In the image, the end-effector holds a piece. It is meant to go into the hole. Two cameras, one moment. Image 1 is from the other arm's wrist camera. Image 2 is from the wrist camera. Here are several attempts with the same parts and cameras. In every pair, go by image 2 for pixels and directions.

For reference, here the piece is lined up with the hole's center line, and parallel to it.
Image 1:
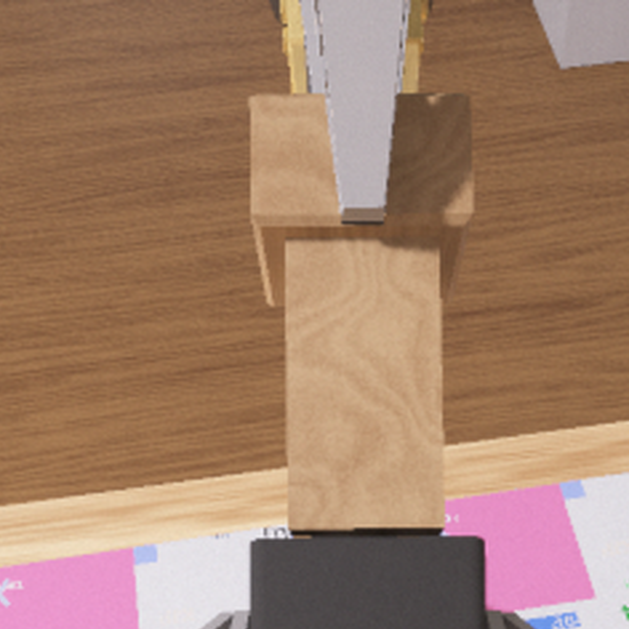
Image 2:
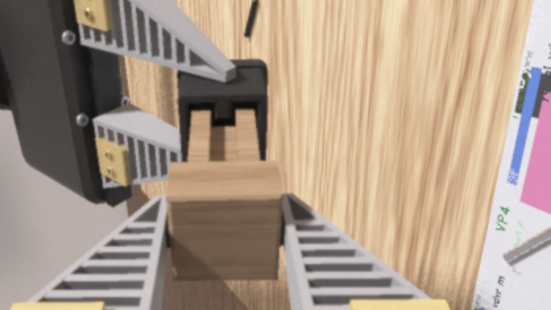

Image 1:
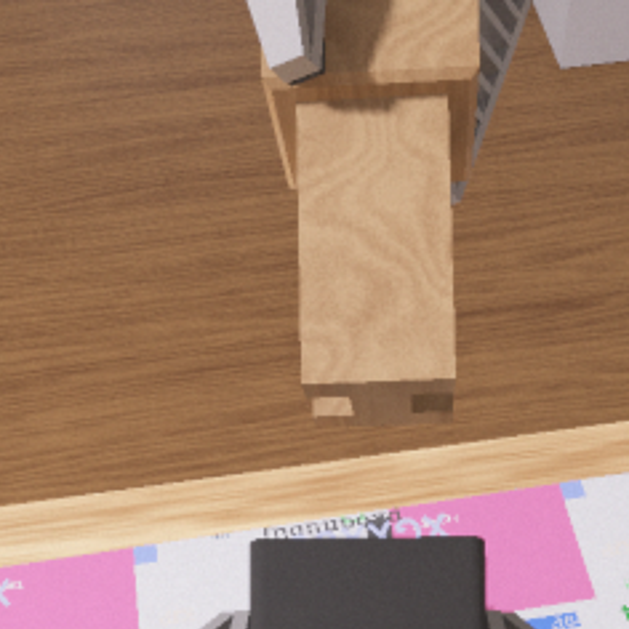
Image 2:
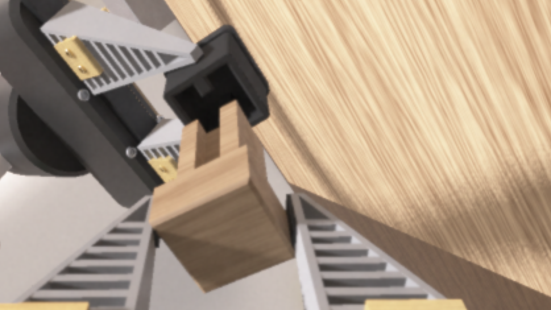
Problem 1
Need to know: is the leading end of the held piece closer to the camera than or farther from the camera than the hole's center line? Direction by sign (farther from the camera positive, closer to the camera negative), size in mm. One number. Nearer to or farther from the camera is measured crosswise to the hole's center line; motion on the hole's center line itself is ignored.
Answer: 2

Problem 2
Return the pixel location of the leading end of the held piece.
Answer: (223, 138)

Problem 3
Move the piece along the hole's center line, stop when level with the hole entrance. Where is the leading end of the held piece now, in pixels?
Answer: (222, 110)
